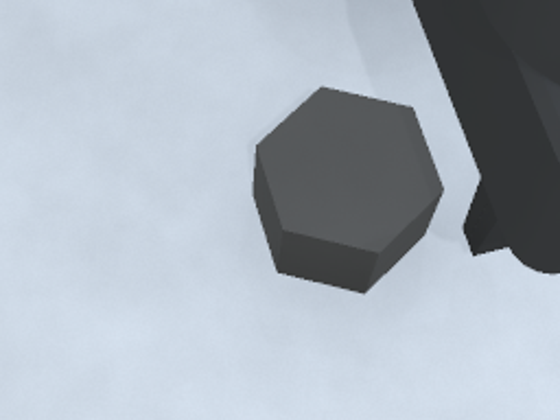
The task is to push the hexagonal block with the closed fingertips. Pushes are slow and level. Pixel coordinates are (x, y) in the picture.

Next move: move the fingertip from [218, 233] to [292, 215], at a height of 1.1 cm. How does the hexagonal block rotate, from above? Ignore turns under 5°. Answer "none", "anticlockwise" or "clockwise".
none
